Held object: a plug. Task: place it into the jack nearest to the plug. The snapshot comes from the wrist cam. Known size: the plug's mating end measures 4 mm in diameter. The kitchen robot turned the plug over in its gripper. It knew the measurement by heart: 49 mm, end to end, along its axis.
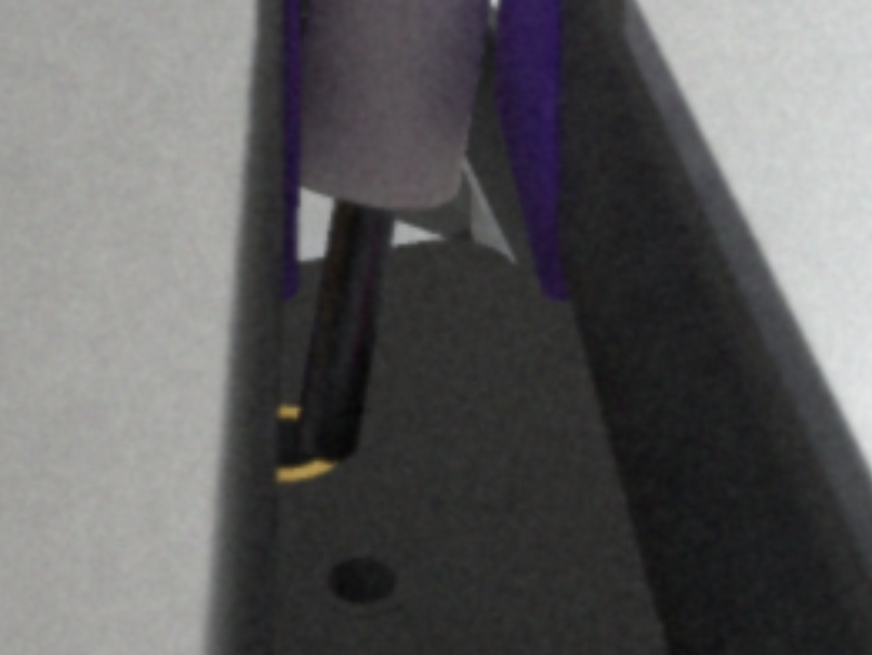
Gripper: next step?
Tilt the plug's top 9 degrees to the left and 3 degrees toward the viewer, pivoting on its bottom. Move the plug 2.4 mm to the right. Then push it straight in.
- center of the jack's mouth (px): (362, 581)
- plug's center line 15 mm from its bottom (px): (363, 218)
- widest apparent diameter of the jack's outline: 71 px
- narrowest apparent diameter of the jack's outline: 46 px
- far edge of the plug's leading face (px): (324, 439)
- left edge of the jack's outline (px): (326, 580)
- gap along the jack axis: 8.8 mm
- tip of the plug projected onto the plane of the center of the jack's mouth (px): (323, 583)
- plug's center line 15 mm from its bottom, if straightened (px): (324, 221)
